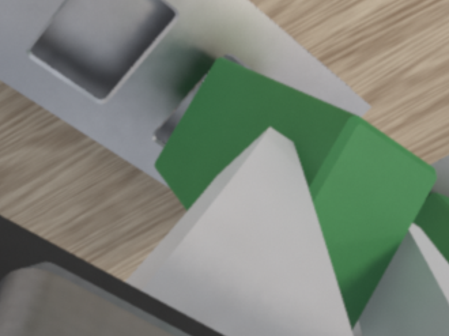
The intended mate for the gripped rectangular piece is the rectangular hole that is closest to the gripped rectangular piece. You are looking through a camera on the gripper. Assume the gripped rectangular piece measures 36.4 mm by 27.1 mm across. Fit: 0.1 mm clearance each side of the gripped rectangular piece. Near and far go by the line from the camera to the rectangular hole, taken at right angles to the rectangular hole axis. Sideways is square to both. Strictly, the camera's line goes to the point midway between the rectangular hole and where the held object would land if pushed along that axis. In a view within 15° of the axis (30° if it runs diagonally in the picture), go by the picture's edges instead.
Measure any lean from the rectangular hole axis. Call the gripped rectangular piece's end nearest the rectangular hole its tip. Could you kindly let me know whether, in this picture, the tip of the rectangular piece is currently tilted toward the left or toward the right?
The tip is tilted toward the left.
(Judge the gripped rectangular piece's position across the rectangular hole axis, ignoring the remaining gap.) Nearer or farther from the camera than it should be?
nearer
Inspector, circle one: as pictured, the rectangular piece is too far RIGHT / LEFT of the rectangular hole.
Left
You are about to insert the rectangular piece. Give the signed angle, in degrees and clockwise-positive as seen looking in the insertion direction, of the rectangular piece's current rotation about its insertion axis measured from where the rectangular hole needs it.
-4.5°
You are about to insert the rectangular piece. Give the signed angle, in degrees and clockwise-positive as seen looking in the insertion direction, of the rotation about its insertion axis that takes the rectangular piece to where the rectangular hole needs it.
+4.5°
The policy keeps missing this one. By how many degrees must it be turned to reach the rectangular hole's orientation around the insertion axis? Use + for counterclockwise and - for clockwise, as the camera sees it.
-4.5°
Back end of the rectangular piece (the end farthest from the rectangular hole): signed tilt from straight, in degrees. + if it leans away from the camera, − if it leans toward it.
-3.8°
